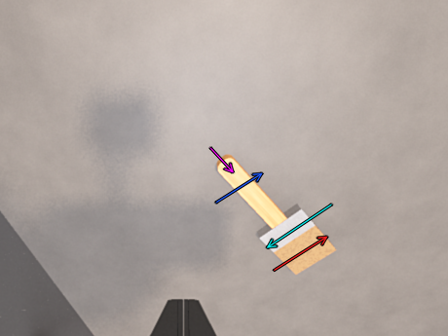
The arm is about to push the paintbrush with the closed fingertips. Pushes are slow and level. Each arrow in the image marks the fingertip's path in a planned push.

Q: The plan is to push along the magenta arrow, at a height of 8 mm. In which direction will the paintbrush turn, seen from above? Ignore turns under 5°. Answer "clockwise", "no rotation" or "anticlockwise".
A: no rotation
